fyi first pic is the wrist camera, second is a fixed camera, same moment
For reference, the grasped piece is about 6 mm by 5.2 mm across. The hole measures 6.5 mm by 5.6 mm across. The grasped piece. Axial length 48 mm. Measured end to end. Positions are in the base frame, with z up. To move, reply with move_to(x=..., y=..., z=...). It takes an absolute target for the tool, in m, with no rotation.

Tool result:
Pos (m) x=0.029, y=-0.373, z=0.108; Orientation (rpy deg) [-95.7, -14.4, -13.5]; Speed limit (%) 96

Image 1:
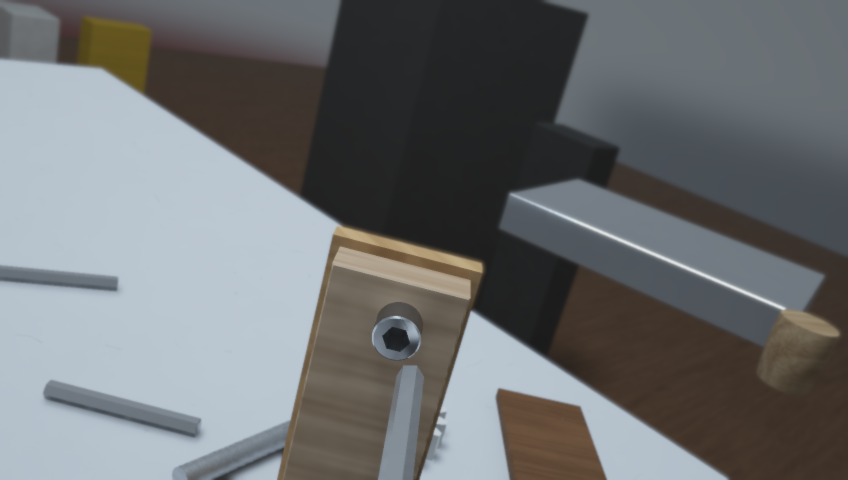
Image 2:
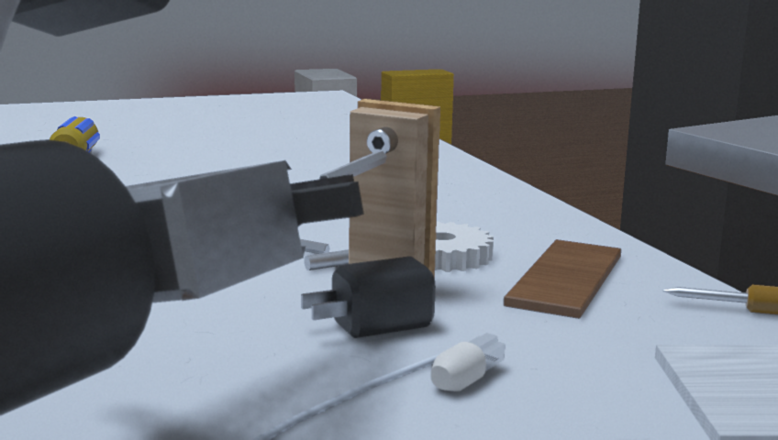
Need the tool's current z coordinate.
0.108 m
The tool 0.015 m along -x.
move_to(x=0.014, y=-0.373, z=0.108)
